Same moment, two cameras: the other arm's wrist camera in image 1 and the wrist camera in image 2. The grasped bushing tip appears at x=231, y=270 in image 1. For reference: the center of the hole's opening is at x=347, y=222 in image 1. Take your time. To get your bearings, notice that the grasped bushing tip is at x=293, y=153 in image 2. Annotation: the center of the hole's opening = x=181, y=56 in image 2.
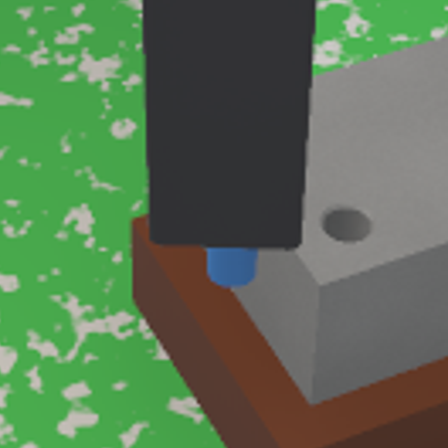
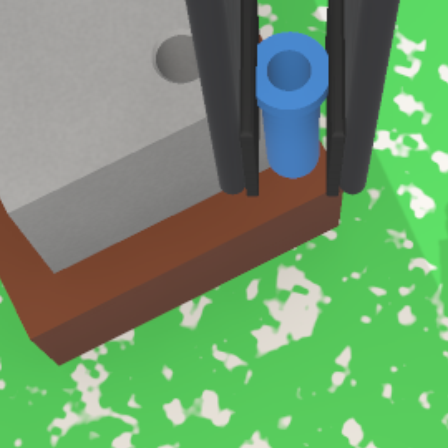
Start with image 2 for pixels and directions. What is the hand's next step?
Shift the grasped bushing 13.5 mm left and 18.6 mm away from the camera. Then guide it straight in.
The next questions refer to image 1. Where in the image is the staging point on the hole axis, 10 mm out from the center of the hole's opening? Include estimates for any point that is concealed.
x=352, y=169
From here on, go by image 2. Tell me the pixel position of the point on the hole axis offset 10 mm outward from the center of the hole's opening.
x=172, y=14
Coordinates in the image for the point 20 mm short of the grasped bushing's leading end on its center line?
x=289, y=73
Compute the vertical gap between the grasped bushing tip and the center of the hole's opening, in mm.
4.8 mm
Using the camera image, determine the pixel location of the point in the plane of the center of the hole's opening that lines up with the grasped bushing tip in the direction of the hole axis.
x=293, y=169
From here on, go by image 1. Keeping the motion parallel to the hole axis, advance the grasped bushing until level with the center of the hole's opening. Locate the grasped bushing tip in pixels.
x=231, y=295
